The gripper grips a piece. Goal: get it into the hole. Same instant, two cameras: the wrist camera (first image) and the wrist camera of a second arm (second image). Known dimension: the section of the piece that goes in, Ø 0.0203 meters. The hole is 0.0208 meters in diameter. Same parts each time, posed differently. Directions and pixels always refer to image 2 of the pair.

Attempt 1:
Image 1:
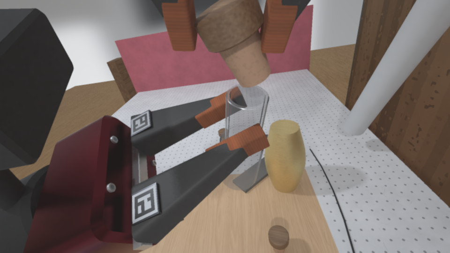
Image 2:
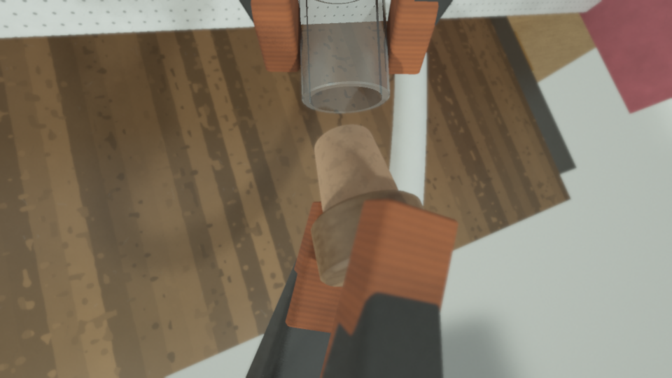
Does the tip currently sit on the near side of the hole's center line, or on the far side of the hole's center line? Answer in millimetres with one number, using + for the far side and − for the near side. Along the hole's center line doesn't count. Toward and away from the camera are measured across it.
2.3
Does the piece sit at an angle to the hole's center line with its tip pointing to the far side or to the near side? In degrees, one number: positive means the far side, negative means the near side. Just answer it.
26
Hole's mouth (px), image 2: [345, 100]
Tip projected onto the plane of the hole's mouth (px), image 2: [341, 103]

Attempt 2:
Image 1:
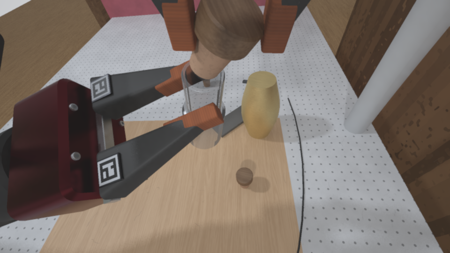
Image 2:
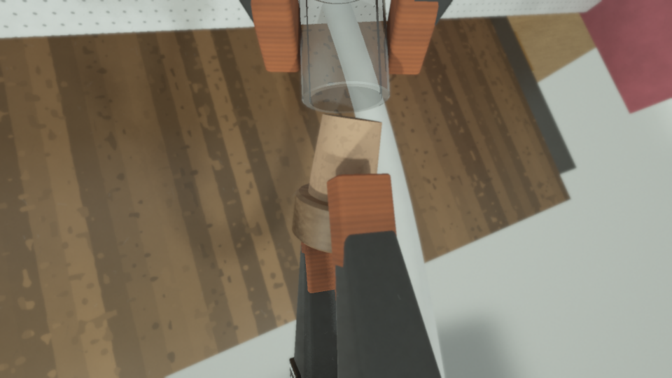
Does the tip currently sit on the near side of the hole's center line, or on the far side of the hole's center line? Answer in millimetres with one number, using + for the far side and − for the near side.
1.5
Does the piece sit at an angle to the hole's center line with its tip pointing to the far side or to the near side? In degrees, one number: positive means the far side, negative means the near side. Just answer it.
-18
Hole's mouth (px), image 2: [345, 100]
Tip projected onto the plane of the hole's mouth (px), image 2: [351, 101]

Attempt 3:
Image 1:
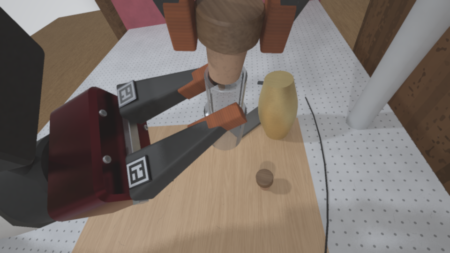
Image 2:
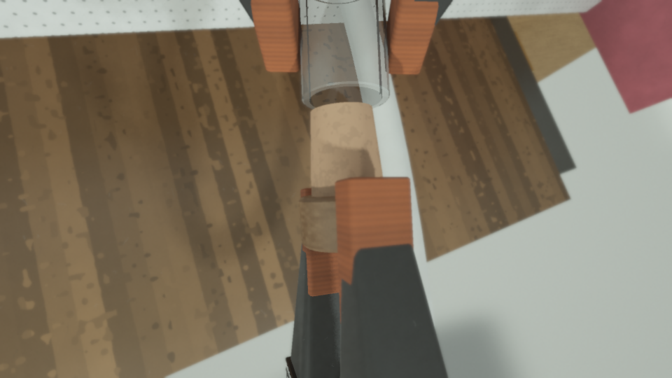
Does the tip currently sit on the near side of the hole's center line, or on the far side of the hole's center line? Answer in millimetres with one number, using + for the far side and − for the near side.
-1.1
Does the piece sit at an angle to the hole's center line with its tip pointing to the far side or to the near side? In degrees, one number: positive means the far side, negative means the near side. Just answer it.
-4
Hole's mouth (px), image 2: [345, 100]
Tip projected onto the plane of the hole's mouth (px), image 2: [340, 99]

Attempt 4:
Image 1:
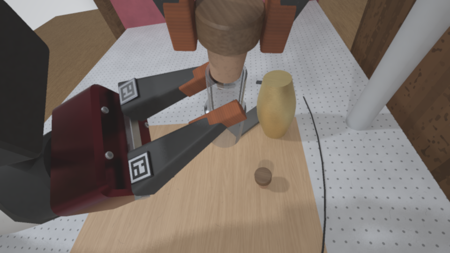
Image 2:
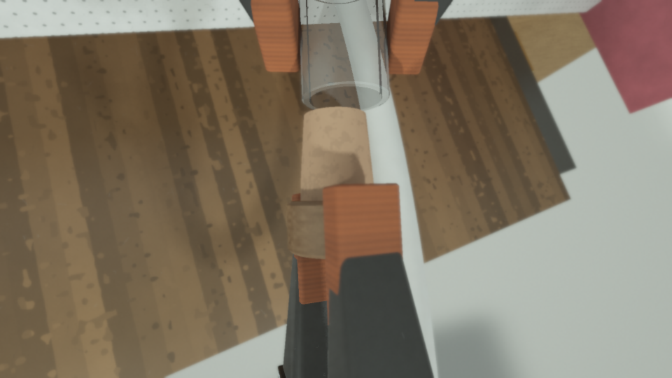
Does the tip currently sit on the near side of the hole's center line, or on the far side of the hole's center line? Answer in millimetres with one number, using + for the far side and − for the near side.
-1.4
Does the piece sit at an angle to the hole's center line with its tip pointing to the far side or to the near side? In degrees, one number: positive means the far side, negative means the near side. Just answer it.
-1
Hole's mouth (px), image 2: [345, 100]
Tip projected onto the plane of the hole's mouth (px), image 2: [334, 99]

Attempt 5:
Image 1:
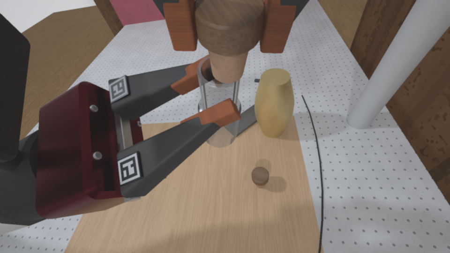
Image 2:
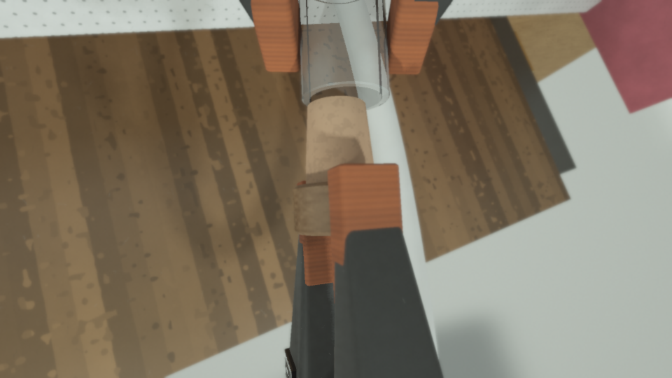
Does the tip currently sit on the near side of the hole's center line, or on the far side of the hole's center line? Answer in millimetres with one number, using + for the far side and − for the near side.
4.1
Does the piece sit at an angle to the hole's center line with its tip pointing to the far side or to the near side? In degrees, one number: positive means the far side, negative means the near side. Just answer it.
1
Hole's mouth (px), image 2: [345, 100]
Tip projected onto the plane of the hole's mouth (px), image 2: [336, 105]
